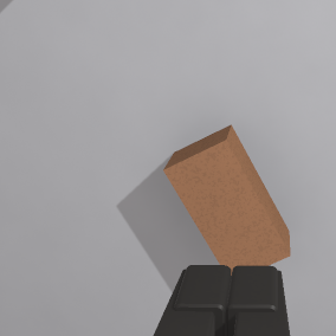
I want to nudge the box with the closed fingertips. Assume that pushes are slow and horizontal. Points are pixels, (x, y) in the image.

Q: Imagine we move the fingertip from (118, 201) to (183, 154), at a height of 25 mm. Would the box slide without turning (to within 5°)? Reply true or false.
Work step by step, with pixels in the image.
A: In the image, it goes mostly right.
The center of mass is at (230, 203). Projected to the push's height, it's at (229, 210).
The push's line passes above the center of mass.
Pushing right, above the center of mass, turns it clockwise.
Answer: false
